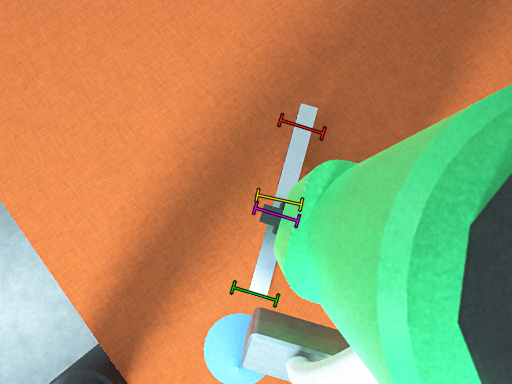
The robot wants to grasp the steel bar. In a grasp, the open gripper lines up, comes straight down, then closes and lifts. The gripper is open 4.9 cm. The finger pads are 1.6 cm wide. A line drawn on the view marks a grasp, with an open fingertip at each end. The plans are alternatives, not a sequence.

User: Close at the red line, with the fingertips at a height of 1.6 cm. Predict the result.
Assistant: It swings in the fingers, since they grip too far from its center of mass.

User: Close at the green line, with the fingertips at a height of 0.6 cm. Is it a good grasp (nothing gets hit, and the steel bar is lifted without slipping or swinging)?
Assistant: No
